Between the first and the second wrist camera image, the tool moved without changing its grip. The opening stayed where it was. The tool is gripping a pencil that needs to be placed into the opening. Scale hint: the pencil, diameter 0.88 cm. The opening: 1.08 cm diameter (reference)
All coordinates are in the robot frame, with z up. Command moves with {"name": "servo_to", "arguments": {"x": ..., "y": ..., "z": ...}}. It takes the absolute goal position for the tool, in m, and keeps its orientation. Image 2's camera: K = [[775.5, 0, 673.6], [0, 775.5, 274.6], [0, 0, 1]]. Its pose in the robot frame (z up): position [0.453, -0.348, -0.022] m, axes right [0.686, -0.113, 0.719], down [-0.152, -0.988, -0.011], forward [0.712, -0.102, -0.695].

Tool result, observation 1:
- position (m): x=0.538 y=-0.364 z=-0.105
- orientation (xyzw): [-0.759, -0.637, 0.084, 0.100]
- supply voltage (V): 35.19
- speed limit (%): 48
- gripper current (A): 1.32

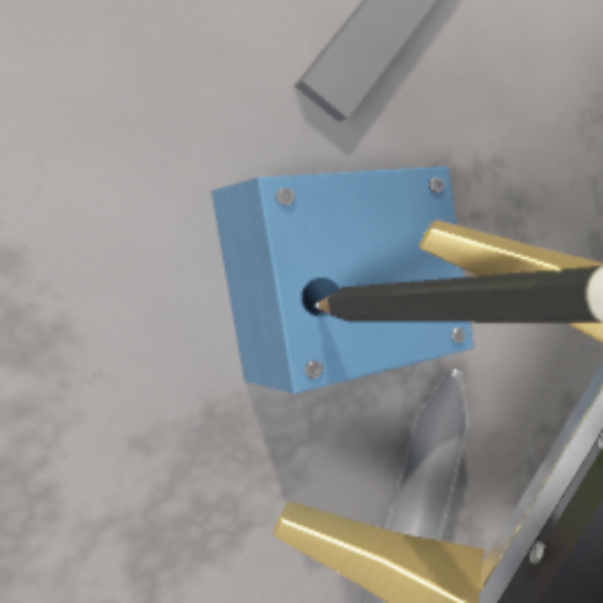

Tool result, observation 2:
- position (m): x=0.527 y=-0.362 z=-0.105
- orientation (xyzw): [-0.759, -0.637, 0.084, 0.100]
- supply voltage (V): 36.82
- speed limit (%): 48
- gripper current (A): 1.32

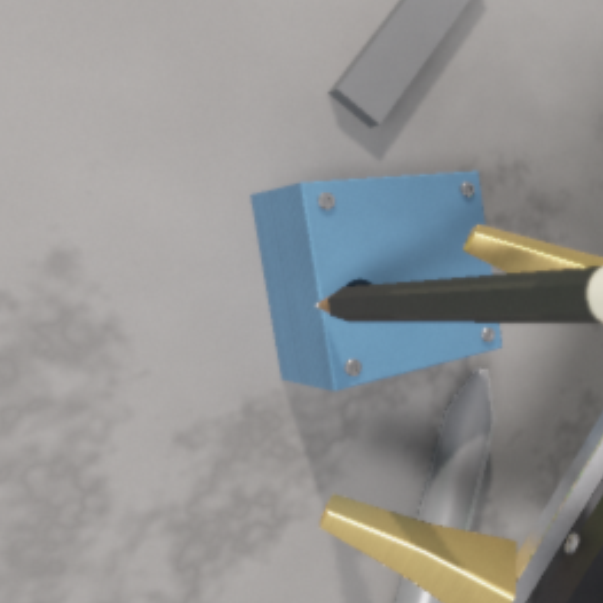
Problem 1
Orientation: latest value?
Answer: [-0.759, -0.637, 0.084, 0.100]
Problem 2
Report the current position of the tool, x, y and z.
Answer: x=0.527 y=-0.362 z=-0.105
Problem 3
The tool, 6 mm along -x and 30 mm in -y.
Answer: {"name": "servo_to", "arguments": {"x": 0.521, "y": -0.392, "z": -0.105}}
